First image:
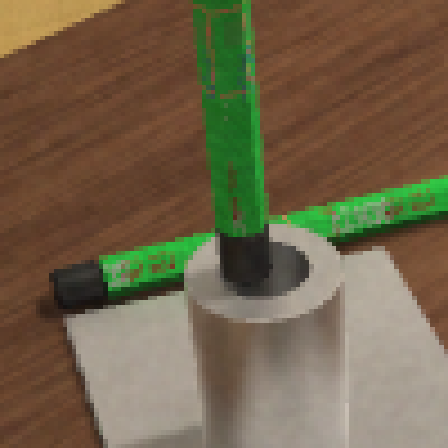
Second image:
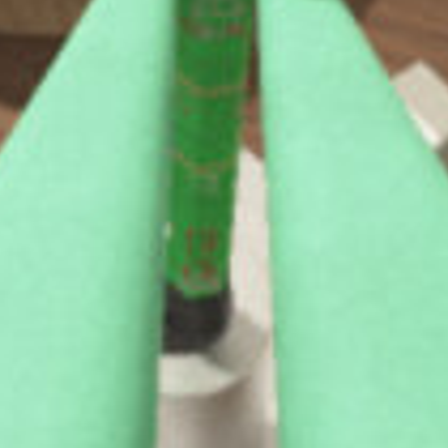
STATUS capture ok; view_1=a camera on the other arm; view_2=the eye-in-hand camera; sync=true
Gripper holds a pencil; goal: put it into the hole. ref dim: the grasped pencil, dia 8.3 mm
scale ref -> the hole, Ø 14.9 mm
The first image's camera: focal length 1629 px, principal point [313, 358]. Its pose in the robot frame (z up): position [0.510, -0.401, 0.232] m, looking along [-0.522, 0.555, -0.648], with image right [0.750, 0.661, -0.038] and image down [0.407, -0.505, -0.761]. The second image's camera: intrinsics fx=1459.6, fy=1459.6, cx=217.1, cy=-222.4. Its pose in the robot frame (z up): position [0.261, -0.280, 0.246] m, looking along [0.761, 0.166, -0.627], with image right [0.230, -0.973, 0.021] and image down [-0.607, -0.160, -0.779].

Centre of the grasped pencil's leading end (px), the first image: [246, 273]
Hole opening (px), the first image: [263, 269]
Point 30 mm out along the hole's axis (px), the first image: [251, 107]
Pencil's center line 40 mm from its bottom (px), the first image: [225, 54]
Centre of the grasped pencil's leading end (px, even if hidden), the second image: [195, 314]
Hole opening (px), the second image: [177, 302]
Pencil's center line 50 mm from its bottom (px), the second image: [211, 57]
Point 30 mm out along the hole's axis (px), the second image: [178, 160]
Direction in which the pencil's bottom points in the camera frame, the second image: [-0.04, 0.78, 0.63]
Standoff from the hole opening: 0.2 mm
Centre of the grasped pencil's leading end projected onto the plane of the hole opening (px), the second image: [195, 315]
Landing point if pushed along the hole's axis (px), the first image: [246, 274]

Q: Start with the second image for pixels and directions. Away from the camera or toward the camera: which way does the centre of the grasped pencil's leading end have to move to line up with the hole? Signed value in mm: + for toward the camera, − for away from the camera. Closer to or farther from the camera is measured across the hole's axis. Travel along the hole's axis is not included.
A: -1.8

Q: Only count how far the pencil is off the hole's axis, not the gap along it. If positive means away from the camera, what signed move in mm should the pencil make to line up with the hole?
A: +1.8 mm

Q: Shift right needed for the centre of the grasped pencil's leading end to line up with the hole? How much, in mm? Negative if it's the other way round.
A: -2.4

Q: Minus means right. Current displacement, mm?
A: -2.4 mm

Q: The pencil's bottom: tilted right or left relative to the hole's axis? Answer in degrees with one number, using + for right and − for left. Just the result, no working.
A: -1
